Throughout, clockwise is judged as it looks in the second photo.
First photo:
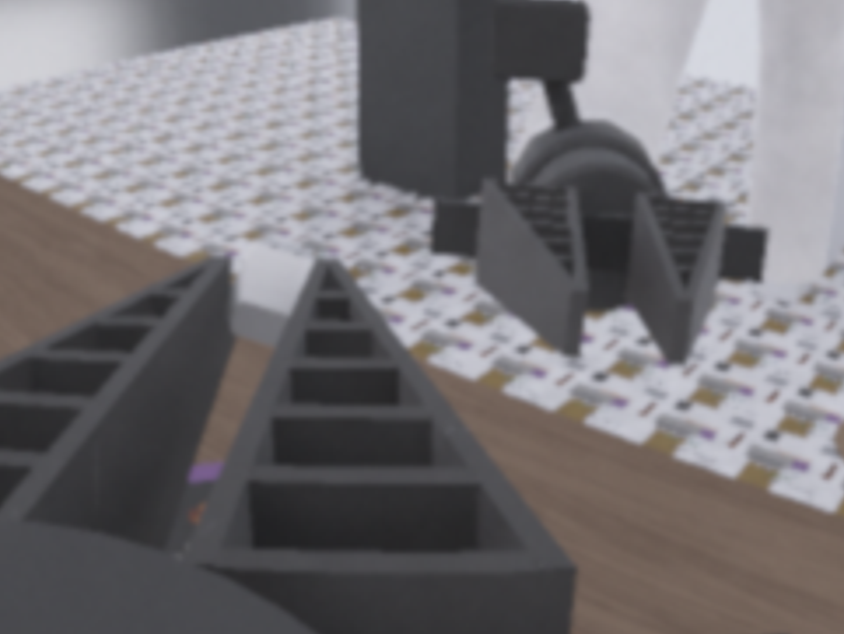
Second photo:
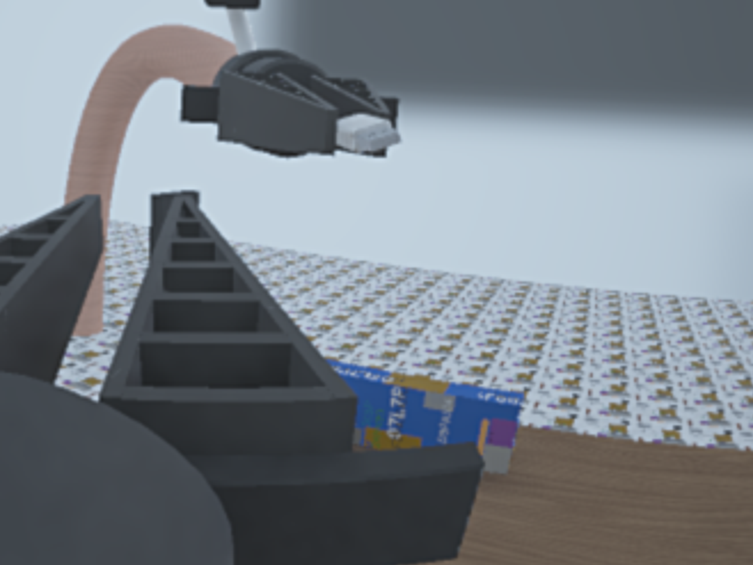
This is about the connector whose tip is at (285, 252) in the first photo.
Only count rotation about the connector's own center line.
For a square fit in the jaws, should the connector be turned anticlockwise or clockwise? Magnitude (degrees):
19 deg clockwise

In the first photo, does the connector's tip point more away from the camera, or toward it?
away

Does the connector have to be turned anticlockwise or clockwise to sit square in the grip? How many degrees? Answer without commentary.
19 deg clockwise
